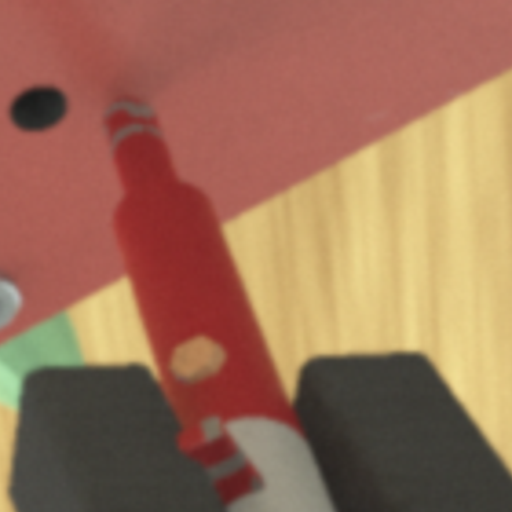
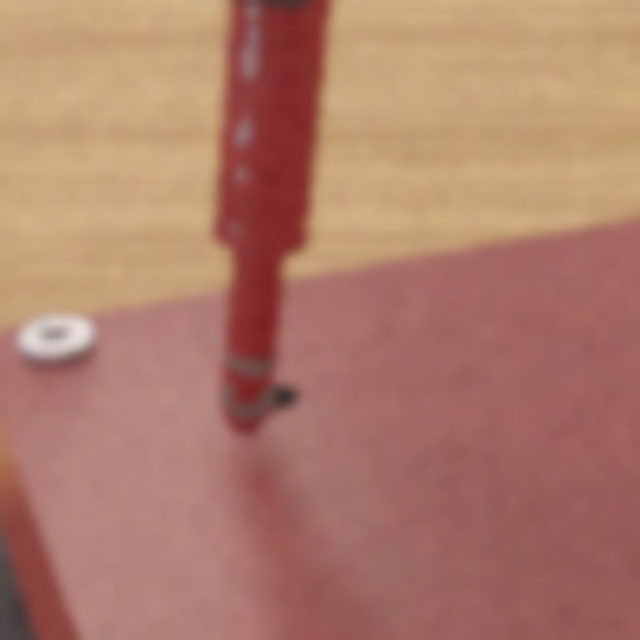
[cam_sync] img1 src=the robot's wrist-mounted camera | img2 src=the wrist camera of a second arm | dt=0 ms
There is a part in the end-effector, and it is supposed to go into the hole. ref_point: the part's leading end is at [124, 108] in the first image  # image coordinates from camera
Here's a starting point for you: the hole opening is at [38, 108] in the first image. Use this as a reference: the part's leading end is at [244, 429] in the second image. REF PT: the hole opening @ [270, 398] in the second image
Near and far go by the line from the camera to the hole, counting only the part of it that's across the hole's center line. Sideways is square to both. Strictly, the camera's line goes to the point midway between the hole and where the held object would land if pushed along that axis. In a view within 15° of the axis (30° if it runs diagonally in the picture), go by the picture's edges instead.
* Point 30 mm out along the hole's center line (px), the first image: [183, 434]
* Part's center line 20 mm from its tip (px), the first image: [185, 283]
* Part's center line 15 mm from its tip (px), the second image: [262, 218]
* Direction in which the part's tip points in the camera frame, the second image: [-0.12, 0.90, 0.41]
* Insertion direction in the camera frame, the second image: [0.02, 0.86, 0.51]
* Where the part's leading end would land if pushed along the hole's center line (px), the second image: [244, 439]
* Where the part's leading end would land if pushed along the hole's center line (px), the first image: [121, 101]

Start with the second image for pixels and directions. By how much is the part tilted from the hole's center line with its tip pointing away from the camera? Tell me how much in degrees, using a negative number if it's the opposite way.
-4.8

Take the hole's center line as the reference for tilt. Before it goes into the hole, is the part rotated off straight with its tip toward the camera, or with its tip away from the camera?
It's rotated with its tip toward the camera.

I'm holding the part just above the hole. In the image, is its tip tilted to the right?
No

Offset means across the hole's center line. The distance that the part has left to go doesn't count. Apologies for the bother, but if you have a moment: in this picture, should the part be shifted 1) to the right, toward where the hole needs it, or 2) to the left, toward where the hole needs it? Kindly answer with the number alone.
1

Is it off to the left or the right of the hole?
left

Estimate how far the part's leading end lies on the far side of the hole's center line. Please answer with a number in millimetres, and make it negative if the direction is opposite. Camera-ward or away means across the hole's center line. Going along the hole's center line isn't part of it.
-5

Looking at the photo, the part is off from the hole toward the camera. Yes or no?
Yes

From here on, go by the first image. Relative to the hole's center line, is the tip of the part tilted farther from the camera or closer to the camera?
Farther

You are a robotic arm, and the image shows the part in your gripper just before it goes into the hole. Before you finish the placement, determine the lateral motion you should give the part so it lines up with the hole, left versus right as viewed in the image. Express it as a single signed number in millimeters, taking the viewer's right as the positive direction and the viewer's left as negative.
-5 mm
